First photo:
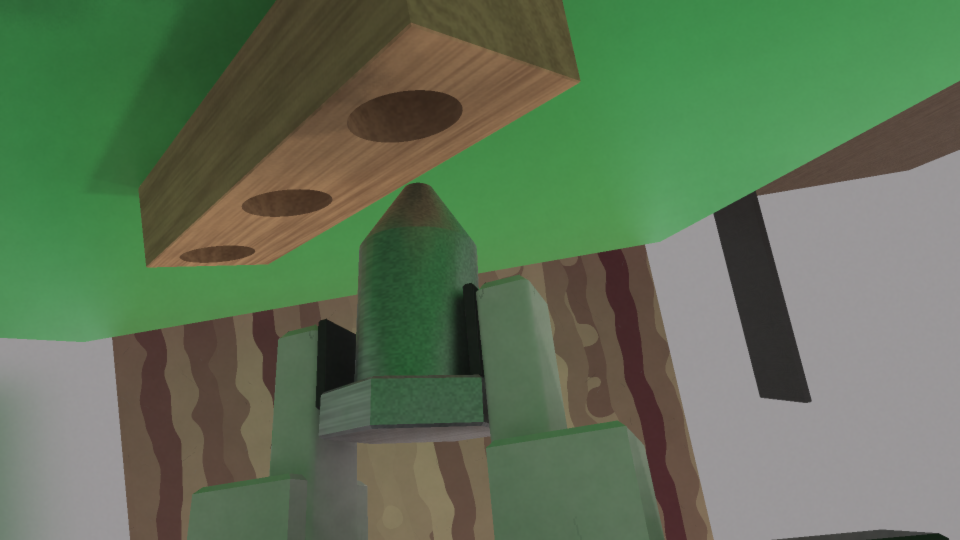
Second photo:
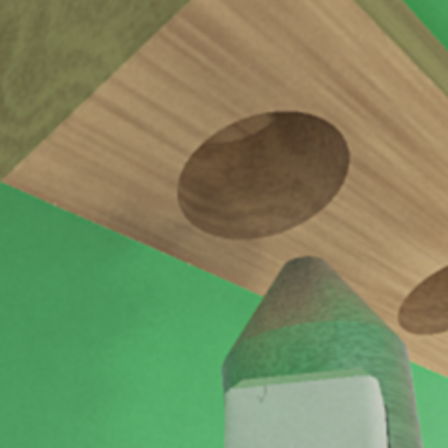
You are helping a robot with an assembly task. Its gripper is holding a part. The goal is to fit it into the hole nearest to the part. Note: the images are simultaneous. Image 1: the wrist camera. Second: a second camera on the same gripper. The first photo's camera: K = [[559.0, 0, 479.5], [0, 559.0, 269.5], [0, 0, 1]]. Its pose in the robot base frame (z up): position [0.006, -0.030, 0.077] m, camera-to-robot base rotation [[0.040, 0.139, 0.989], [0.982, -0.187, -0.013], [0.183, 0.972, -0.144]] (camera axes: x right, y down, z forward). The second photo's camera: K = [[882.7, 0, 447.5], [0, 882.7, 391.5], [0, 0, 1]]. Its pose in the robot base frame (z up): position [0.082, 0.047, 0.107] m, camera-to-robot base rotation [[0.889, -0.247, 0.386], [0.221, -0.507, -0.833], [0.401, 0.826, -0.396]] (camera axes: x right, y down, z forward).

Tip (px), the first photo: [418, 190]
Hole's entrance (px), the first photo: [405, 118]
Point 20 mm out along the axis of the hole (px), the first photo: [422, 213]
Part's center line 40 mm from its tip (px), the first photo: [419, 394]
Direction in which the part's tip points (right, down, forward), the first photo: [-0.05, -0.93, 0.36]
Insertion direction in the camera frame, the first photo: [-0.18, -0.97, 0.14]
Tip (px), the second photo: [305, 268]
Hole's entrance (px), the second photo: [266, 180]
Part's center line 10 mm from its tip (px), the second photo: [313, 339]
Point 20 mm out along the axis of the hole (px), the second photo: [318, 299]
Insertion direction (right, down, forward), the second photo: [-0.40, -0.83, 0.40]
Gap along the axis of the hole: 15.1 mm
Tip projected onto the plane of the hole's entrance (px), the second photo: [266, 179]
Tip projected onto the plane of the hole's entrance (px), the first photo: [405, 118]

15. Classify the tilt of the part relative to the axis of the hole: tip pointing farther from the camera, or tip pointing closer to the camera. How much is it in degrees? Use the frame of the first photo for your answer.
Farther, 12.4°

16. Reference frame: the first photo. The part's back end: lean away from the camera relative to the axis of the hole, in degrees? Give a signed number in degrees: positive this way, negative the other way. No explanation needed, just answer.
-12.4

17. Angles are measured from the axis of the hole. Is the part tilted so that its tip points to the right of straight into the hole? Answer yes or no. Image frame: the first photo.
yes

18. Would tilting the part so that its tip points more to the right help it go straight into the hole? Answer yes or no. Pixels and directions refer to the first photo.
no
